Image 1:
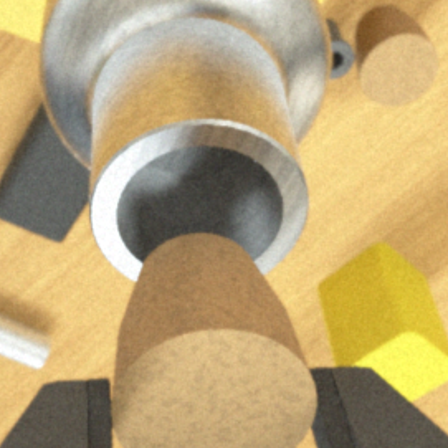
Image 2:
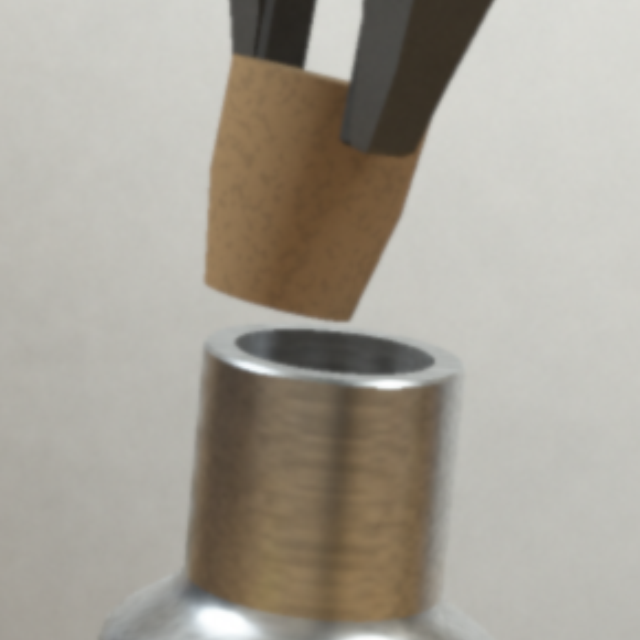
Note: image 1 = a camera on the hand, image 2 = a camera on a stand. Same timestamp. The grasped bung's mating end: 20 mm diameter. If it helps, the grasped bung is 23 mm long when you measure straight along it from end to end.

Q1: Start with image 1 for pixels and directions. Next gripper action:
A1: Tilt the grasped bung's back end 10 degrees farther from the camera, pivoting on its leading end. Move the grasped bung 1.1 mm right and 6.7 mm closer to the camera. Then guide it straight in.

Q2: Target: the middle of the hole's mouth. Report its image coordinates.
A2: (199, 217)

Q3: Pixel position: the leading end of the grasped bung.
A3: (197, 287)

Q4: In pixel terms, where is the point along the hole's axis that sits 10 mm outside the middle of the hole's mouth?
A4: (205, 273)

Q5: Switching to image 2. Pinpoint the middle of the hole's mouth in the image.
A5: (334, 351)

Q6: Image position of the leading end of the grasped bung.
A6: (277, 301)

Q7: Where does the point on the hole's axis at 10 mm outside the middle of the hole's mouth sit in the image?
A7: (343, 255)

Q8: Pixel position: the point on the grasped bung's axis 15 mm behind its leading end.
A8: (314, 158)

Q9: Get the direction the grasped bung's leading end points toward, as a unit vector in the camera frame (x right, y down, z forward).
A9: [-0.24, 0.97, 0.08]

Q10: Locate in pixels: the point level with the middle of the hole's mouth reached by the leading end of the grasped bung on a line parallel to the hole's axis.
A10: (272, 350)

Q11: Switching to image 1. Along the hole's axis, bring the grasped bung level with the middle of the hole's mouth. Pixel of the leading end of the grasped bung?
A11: (195, 259)
